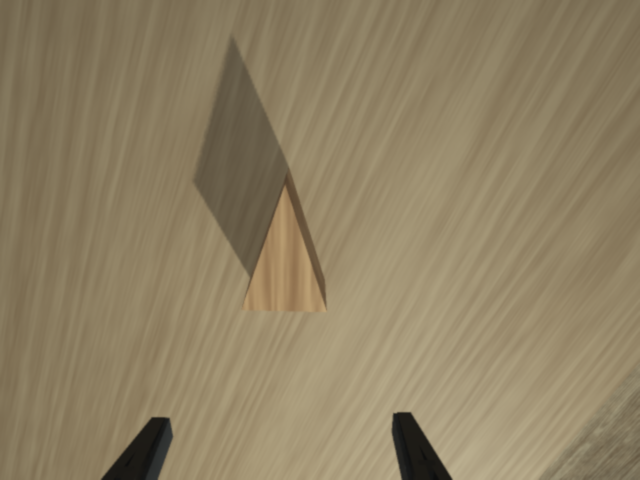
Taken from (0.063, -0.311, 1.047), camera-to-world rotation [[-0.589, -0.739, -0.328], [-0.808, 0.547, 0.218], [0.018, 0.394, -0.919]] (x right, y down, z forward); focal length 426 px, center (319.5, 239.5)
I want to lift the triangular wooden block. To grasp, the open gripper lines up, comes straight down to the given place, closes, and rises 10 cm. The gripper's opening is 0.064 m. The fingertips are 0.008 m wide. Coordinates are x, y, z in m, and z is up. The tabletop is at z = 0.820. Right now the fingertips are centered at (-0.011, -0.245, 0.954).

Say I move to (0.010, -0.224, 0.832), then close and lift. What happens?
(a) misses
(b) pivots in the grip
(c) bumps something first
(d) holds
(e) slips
c

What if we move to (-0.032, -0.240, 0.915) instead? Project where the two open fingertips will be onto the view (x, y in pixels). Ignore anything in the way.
(228, 385) and (391, 382)

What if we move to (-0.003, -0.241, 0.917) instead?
(178, 339) and (353, 336)

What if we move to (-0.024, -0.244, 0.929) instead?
(217, 394) and (397, 391)

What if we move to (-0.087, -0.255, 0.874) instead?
(335, 381) and (459, 379)
